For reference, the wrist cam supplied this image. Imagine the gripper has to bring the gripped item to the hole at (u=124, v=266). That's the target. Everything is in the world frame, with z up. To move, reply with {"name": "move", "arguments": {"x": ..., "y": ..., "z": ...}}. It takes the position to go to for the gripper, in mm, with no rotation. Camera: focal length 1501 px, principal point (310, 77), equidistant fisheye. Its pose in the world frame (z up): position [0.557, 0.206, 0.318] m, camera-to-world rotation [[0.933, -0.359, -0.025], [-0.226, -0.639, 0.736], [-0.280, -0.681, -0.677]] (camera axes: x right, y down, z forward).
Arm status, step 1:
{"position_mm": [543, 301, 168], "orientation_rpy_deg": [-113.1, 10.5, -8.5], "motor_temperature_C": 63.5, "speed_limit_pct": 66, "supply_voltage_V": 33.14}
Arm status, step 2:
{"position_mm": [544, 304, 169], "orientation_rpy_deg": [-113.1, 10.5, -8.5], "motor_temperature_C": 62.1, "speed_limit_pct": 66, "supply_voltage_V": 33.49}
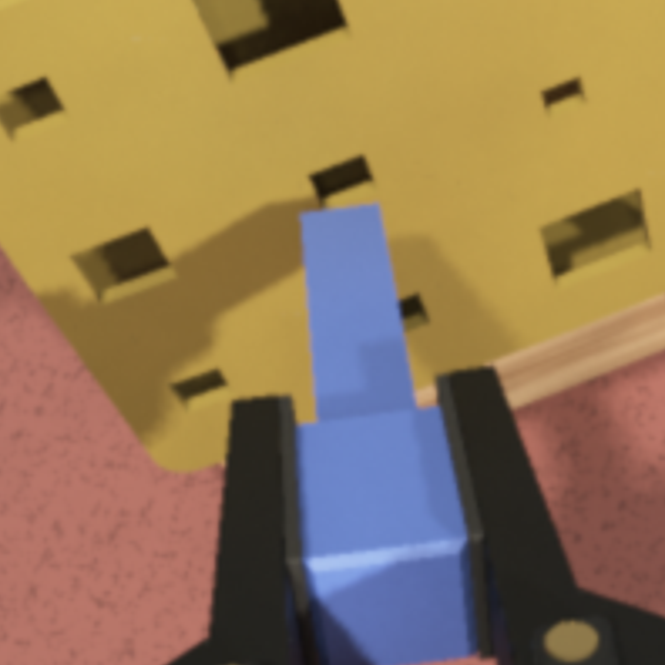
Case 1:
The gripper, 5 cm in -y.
{"name": "move", "arguments": {"x": 544, "y": 254, "z": 169}}
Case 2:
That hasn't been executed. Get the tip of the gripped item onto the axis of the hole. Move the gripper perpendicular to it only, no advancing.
{"name": "move", "arguments": {"x": 509, "y": 304, "z": 168}}
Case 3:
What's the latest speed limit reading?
66%
